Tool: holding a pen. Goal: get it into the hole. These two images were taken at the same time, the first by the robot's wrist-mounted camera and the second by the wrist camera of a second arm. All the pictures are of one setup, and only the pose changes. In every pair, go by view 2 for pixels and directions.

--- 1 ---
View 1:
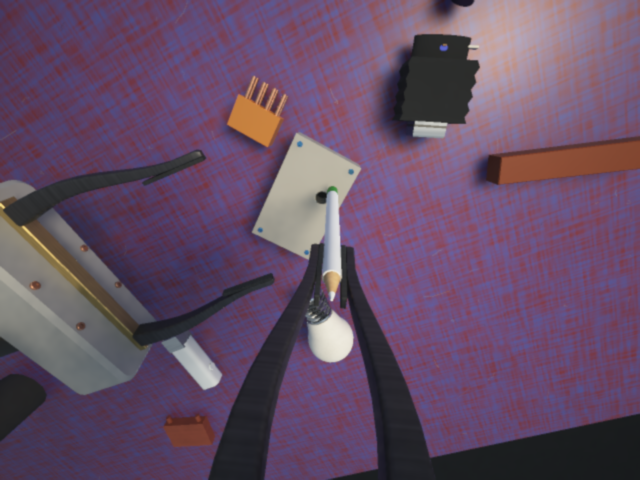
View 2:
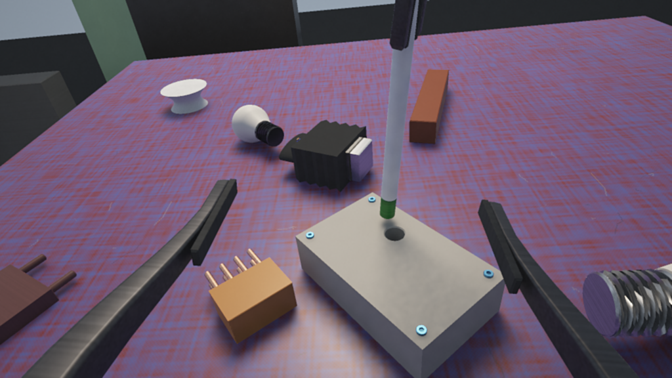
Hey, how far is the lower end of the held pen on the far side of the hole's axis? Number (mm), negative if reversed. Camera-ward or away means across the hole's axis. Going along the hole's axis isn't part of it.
9.8
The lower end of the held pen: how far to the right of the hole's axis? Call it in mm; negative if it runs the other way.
-3.7
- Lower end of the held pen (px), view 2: [387, 215]
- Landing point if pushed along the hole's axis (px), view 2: [387, 220]
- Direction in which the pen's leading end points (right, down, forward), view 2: [0.00, 0.79, 0.61]
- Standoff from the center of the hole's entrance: 3.5 mm

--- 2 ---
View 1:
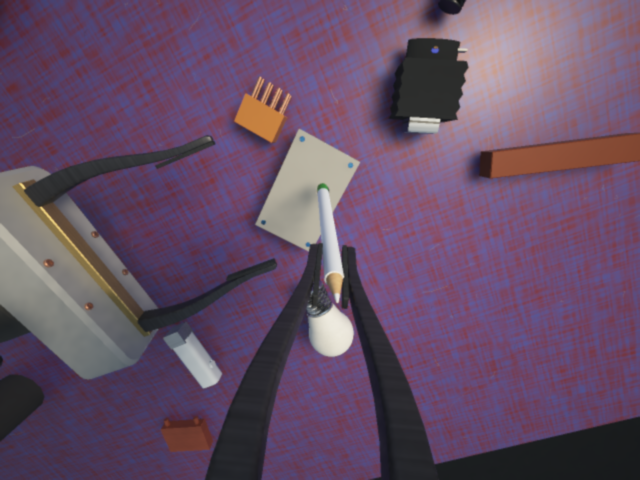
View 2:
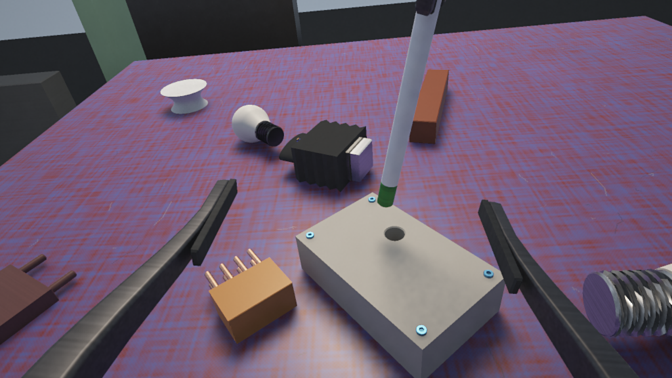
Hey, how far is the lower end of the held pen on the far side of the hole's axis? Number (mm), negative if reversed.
2.0
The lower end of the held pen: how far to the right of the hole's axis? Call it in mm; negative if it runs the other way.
-4.6
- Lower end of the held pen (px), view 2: [384, 203]
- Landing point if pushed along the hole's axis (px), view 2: [385, 230]
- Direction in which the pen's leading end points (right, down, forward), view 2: [-0.11, 0.81, 0.58]
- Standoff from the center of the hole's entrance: 17.2 mm

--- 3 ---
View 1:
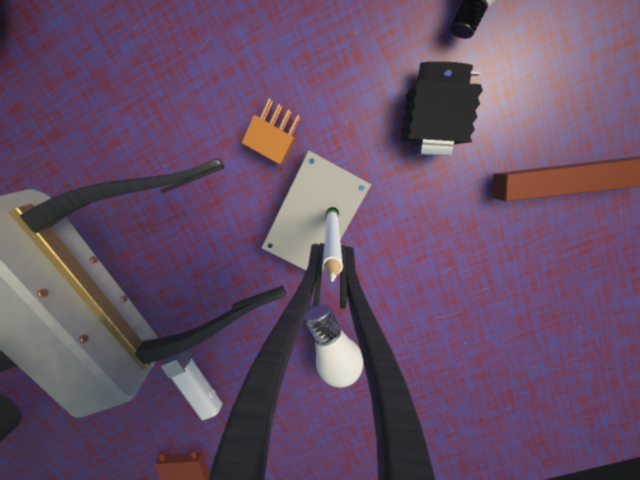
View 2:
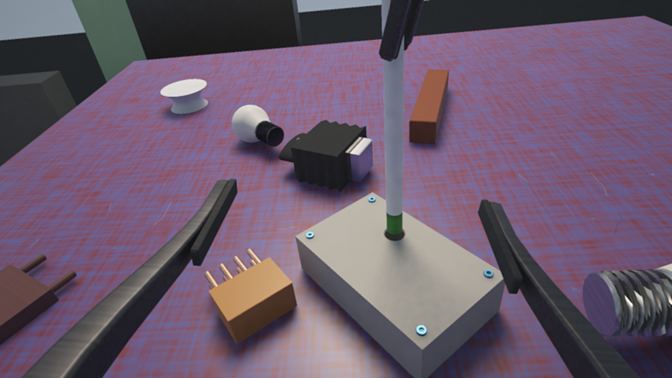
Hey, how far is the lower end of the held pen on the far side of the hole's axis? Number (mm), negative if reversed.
0.0
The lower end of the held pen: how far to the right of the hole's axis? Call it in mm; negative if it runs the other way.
0.0
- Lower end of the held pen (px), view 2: [394, 230]
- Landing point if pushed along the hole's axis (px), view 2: [394, 233]
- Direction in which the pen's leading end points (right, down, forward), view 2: [0.09, 0.81, 0.58]
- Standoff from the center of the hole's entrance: 1.9 mm

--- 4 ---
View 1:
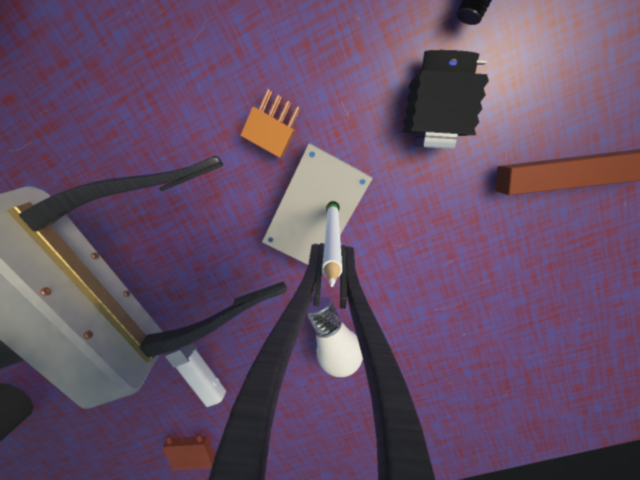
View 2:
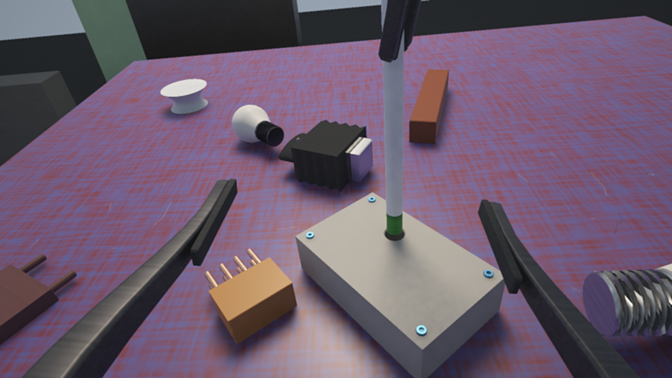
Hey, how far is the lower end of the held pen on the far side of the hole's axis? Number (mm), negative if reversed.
0.0
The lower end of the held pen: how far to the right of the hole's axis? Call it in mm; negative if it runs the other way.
0.0
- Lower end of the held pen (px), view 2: [394, 231]
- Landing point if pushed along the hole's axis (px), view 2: [394, 233]
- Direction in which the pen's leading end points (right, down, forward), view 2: [0.09, 0.81, 0.58]
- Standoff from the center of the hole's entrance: 1.5 mm

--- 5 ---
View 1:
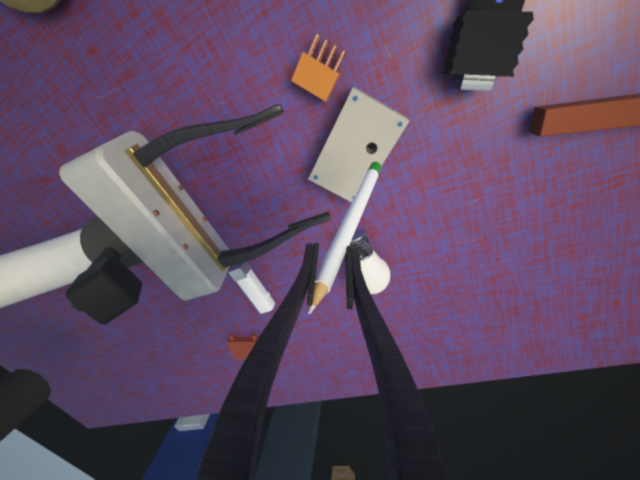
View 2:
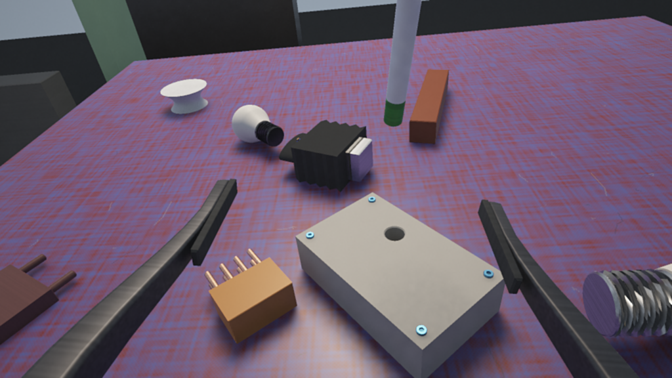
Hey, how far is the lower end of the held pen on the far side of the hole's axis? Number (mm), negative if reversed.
2.9
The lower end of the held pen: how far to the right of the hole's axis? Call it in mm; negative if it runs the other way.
-0.4
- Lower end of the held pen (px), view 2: [392, 122]
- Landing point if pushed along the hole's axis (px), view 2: [393, 229]
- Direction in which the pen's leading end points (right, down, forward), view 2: [0.00, 0.64, 0.77]
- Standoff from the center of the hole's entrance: 59.9 mm
